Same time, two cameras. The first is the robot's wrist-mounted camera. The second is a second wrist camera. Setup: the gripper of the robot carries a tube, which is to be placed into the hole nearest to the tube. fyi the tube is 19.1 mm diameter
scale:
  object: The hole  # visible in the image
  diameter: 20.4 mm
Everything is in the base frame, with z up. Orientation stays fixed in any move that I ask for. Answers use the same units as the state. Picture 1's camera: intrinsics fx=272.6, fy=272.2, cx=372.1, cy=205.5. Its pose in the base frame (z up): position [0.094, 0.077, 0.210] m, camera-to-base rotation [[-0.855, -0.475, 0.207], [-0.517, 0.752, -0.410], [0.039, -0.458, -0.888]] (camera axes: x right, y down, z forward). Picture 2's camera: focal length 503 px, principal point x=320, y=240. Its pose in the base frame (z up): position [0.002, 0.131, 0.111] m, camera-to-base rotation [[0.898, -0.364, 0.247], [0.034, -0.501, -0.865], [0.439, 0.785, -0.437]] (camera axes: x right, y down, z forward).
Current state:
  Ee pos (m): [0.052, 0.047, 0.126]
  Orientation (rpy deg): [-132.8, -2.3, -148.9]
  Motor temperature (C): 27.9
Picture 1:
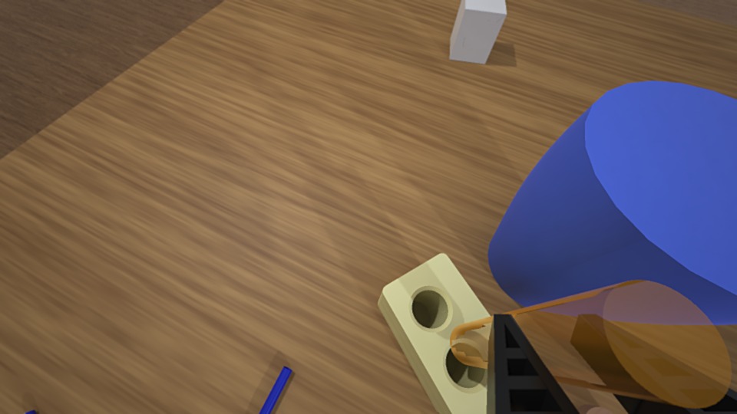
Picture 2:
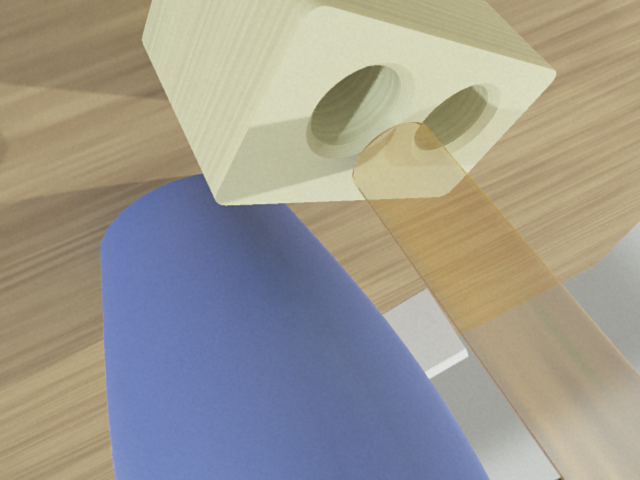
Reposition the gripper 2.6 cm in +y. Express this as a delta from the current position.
[0.000, 0.026, 0.000]
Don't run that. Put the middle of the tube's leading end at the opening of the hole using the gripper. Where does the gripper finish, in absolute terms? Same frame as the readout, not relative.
[0.047, 0.055, 0.120]
